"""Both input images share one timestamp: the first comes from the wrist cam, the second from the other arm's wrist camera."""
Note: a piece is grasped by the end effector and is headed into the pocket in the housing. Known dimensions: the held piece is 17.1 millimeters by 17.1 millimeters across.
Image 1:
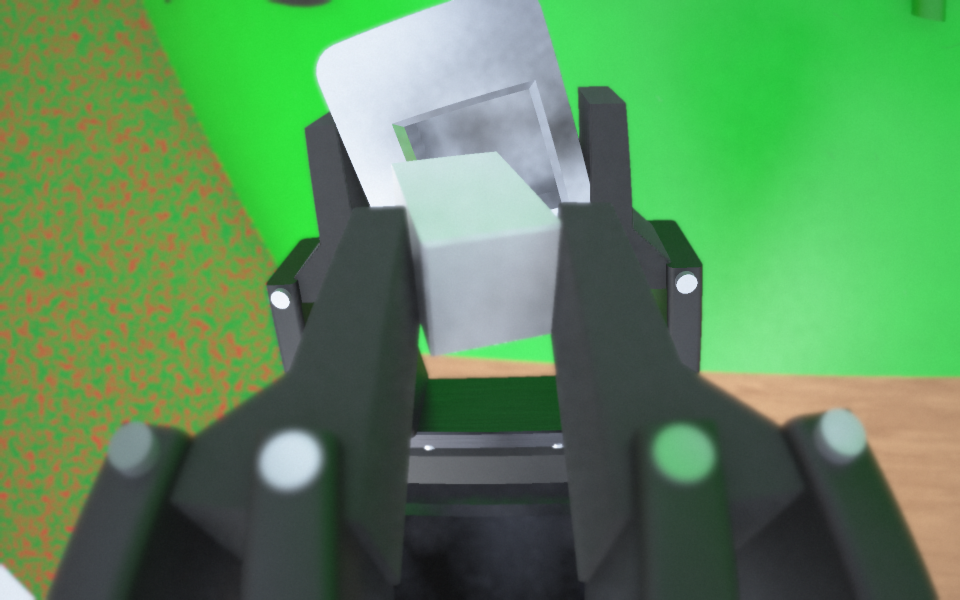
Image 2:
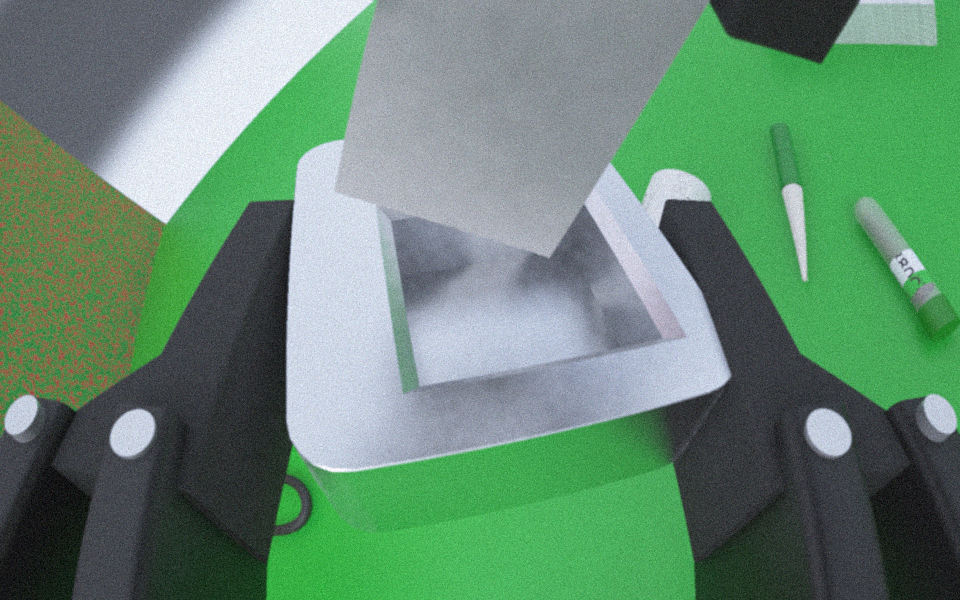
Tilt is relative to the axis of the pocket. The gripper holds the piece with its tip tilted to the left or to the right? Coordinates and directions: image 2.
The tip is tilted to the left.

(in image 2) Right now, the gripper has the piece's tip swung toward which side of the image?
Left

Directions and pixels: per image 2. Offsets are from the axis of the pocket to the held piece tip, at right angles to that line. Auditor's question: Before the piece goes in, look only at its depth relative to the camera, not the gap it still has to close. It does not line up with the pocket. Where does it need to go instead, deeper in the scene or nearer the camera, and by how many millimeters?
Deeper in the scene, 1 mm

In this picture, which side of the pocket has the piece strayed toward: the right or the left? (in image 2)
It has strayed toward the left.

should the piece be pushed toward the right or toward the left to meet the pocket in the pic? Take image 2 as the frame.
toward the right

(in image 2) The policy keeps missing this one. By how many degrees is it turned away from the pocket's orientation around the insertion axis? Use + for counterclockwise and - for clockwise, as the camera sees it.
-17°

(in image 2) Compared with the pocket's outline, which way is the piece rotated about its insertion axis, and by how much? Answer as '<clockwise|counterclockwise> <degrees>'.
clockwise 17

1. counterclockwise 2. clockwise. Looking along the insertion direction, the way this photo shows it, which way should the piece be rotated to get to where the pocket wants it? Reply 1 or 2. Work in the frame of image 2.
1

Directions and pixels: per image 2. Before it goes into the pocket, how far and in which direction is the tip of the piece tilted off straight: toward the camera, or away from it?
4° away from the camera
